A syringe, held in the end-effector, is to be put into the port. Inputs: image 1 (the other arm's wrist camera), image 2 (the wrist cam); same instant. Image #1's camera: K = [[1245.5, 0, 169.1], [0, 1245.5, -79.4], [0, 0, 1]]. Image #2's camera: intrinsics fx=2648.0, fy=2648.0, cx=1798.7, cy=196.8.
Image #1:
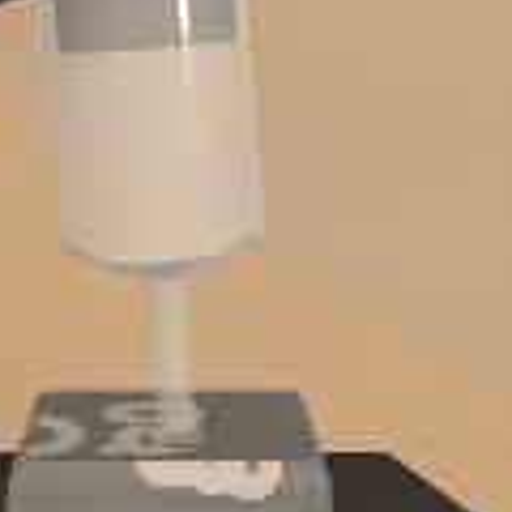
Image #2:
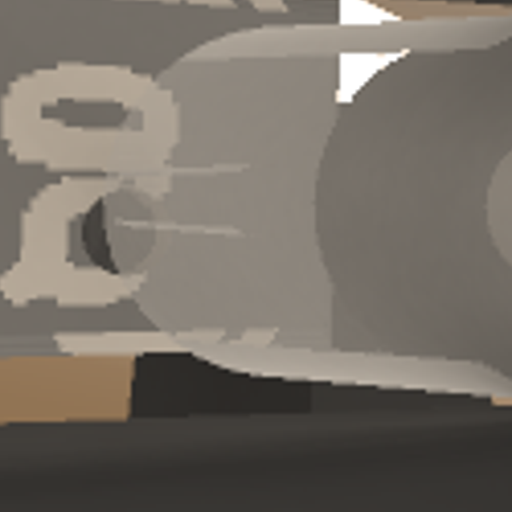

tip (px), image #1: x=177, y=426
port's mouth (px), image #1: x=176, y=437
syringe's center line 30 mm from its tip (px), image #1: x=150, y=82
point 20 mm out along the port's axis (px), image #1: x=176, y=202
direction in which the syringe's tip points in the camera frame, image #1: [0.08, 1.00, -0.05]
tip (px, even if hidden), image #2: x=133, y=198
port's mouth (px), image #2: x=127, y=232
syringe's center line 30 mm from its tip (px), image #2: x=446, y=204
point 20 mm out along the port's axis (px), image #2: x=358, y=241
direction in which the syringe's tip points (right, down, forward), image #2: [-0.84, -0.01, 0.54]
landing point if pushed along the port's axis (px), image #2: x=130, y=198
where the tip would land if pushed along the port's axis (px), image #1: x=177, y=429

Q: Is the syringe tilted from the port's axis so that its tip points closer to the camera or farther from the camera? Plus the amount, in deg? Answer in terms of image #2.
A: farther, 4.5°

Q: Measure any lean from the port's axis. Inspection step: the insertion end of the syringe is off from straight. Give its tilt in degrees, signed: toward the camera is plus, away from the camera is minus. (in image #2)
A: -4.5°

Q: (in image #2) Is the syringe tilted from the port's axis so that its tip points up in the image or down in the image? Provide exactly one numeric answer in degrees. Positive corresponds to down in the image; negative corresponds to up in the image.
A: 0.2

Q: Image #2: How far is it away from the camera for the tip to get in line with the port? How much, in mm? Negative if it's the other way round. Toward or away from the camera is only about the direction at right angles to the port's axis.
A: -0.1

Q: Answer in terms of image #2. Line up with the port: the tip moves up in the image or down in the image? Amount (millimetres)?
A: down, 1.8 mm

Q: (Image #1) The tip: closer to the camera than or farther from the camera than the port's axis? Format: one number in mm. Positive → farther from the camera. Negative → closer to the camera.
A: 1.8
